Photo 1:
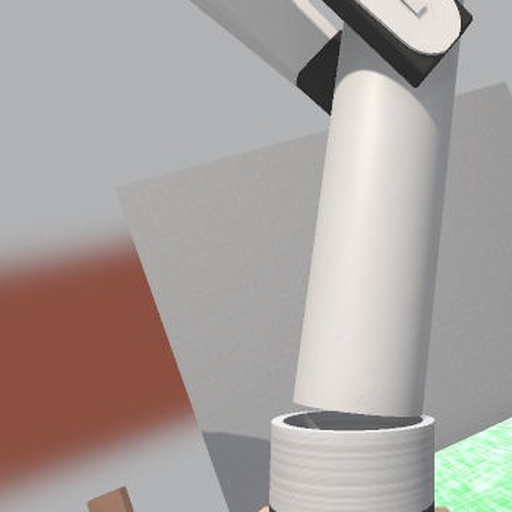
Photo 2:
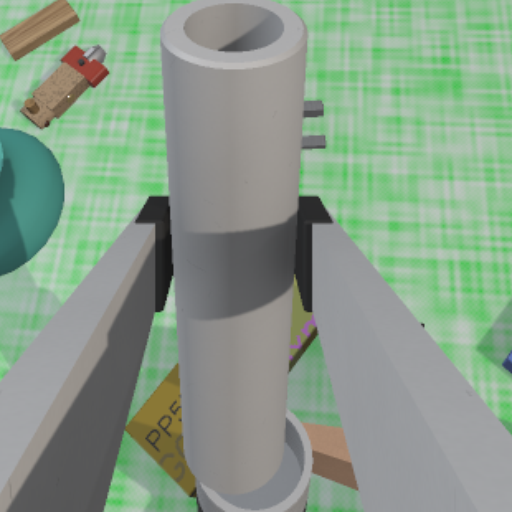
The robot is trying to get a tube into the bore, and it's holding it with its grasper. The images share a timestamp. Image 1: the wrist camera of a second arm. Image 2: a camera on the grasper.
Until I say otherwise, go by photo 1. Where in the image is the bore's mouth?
x=354, y=418

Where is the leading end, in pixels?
x=358, y=407

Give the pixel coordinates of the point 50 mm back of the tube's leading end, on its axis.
x=385, y=175

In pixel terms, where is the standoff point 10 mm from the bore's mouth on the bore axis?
x=354, y=366

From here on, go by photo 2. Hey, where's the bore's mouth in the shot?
x=253, y=454

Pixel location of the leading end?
x=233, y=443

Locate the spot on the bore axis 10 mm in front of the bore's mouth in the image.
x=254, y=435

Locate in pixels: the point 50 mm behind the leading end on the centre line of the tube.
x=233, y=314

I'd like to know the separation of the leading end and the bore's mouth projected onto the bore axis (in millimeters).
1.6 mm

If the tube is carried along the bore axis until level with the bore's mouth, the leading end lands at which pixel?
x=233, y=446

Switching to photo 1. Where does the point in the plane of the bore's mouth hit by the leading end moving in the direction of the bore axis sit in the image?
x=357, y=414

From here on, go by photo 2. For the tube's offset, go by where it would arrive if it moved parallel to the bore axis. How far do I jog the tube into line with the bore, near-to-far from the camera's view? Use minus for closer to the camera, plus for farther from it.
-1.9 mm

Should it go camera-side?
Yes.

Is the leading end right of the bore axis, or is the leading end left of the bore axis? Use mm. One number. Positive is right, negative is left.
-5.2

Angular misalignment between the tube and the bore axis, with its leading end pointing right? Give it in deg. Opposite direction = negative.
1

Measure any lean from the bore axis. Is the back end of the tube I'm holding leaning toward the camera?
No.

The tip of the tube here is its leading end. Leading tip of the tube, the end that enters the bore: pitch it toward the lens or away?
Away
